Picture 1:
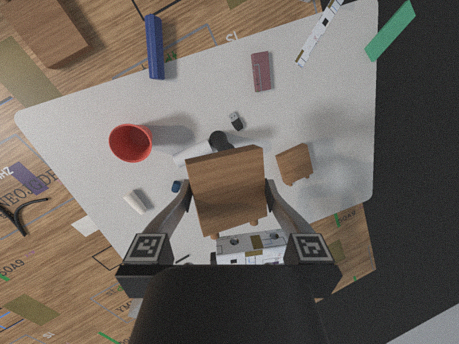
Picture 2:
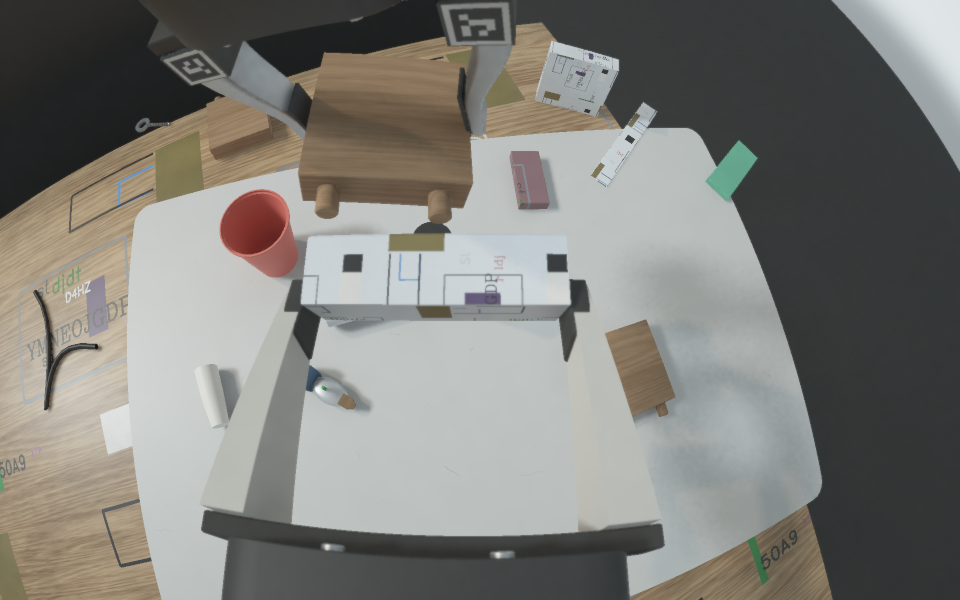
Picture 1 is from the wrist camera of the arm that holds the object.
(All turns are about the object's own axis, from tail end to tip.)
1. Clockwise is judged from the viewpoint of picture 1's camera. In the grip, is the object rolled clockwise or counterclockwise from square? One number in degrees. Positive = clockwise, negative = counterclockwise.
-18.9
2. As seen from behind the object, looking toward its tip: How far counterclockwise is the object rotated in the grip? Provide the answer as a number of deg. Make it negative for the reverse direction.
18.9
